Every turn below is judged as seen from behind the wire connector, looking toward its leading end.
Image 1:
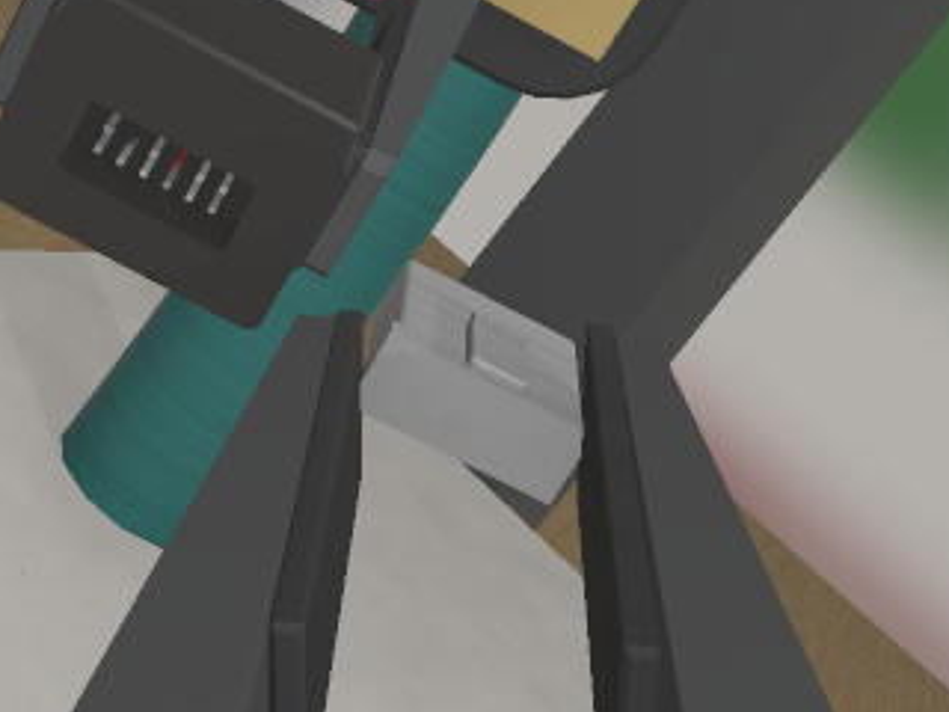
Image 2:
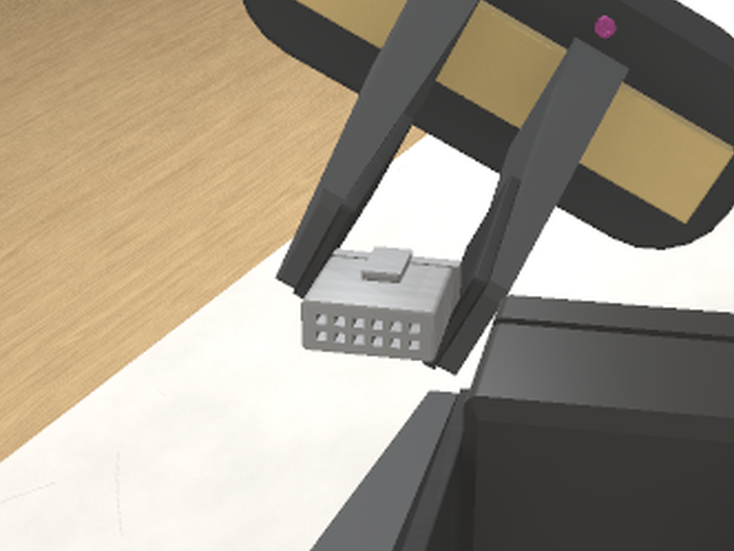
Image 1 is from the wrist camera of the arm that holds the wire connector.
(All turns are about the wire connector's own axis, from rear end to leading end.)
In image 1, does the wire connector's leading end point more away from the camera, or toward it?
away
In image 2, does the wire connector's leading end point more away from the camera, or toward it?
toward
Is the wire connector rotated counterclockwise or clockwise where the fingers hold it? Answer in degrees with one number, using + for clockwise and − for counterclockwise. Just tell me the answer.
+26
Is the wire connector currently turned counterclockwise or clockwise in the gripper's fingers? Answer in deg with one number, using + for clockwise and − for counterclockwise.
+26
